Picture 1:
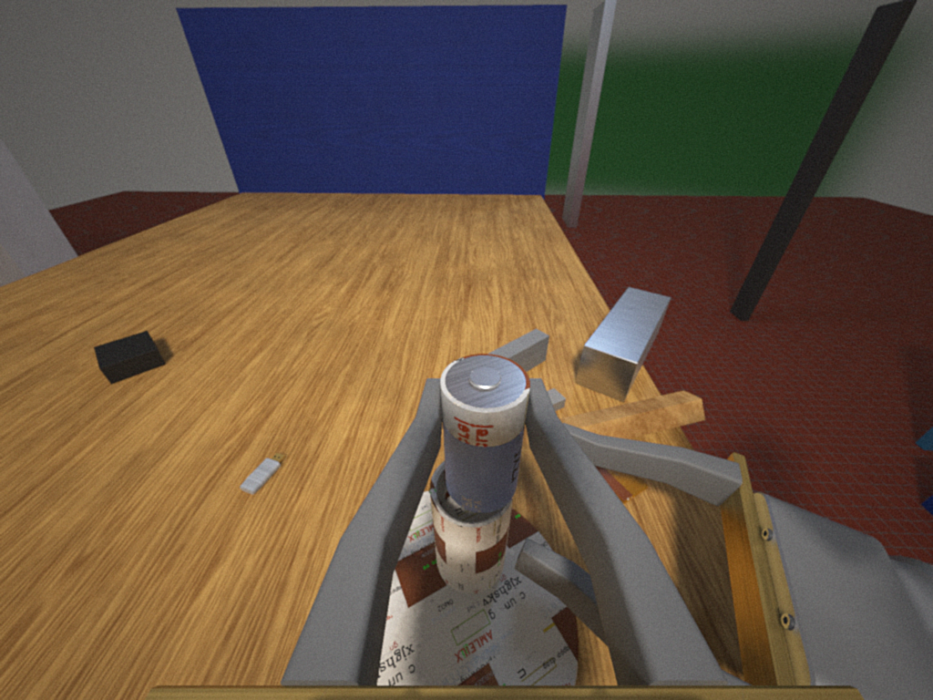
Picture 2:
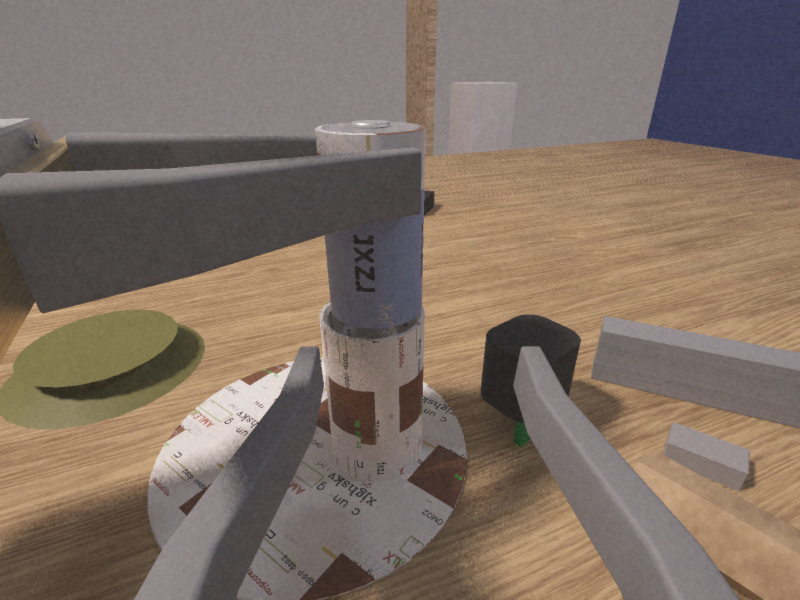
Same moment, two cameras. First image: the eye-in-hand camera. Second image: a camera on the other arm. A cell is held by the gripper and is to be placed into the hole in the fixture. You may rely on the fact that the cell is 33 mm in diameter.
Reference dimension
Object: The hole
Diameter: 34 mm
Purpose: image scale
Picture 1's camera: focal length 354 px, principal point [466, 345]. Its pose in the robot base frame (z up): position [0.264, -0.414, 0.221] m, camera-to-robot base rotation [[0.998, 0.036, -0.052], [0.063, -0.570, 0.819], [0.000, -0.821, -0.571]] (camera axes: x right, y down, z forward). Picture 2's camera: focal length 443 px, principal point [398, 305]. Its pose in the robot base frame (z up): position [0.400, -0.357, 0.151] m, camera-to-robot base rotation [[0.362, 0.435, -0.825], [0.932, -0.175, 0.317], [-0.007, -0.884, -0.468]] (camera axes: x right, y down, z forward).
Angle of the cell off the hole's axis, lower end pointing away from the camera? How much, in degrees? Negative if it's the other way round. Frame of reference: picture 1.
0
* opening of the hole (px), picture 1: [471, 485]
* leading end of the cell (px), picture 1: [481, 479]
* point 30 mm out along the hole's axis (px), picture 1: [472, 443]
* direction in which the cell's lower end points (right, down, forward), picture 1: [0.00, 0.82, 0.57]
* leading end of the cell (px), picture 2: [376, 306]
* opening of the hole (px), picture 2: [372, 312]
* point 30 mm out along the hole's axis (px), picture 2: [369, 236]
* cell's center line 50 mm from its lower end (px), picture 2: [372, 164]
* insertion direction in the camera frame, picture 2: [0.01, 0.88, 0.47]
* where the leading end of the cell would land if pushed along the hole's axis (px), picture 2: [377, 317]
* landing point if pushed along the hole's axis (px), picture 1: [481, 485]
